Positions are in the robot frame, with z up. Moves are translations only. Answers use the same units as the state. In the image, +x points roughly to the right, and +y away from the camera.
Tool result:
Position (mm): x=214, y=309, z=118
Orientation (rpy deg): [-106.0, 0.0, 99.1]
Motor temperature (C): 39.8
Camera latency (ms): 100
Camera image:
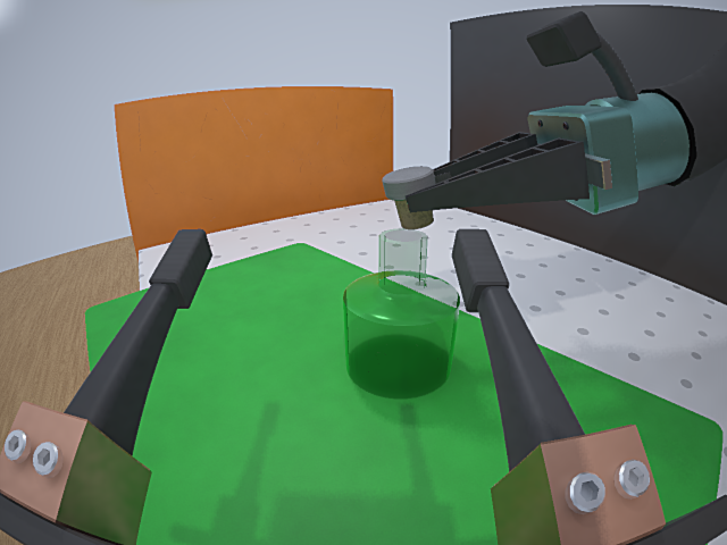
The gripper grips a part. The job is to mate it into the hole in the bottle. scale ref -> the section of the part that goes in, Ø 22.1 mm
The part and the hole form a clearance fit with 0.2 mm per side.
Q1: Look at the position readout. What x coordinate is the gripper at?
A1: 214 mm
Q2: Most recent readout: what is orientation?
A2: [-106.0, 0.0, 99.1]
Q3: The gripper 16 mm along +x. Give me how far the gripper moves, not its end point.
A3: x=16, y=0, z=0
